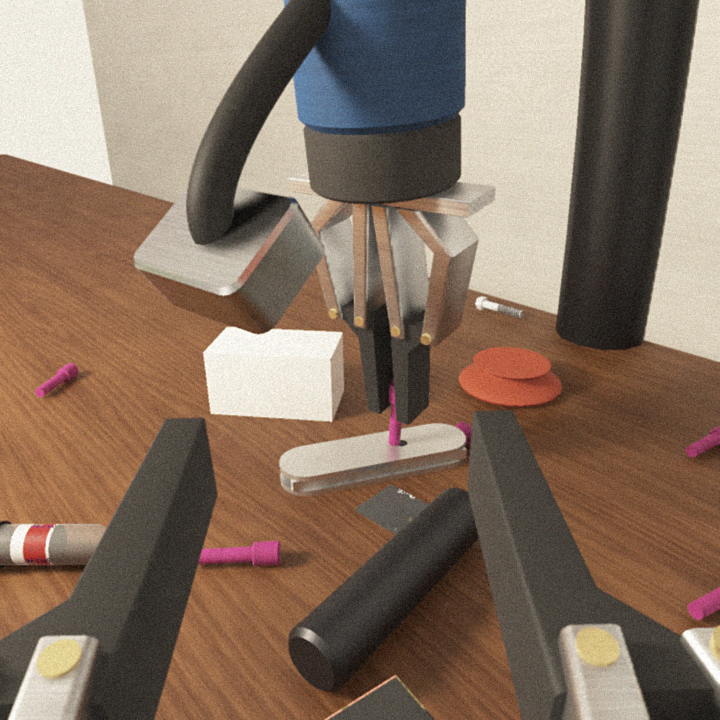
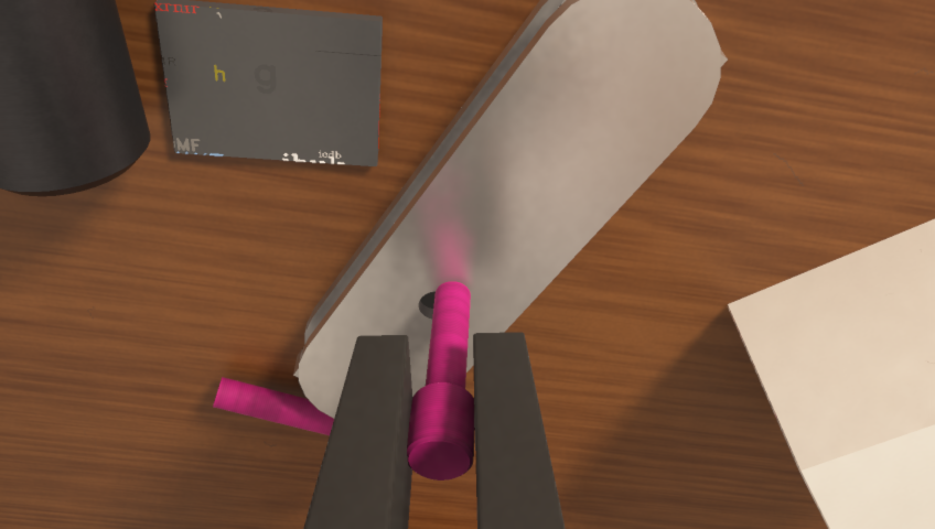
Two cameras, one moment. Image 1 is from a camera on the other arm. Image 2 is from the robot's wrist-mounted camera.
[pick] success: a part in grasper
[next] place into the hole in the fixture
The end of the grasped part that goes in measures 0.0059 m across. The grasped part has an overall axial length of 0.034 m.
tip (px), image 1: [394, 442]
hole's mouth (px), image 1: [401, 443]
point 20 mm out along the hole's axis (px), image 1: [402, 407]
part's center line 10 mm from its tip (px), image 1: [395, 425]
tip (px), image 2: [452, 295]
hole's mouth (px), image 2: [436, 305]
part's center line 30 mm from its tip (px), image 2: [441, 435]
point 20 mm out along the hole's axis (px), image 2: [436, 391]
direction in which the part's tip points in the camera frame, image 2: [0.04, -0.62, 0.79]
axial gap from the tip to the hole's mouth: 0.4 mm
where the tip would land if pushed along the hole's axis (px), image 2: [452, 293]
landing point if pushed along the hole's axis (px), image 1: [394, 443]
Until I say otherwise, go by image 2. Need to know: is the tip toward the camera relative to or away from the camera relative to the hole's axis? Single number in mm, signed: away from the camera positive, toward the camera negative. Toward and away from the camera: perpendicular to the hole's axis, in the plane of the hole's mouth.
-2.6
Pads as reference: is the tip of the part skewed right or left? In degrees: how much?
right, 3 deg
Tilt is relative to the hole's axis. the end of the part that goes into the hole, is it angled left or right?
right
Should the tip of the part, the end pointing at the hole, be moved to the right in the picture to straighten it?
No
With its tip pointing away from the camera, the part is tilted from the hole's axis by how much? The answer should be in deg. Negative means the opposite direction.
-1
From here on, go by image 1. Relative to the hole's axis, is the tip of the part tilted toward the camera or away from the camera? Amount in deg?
away, 1 deg
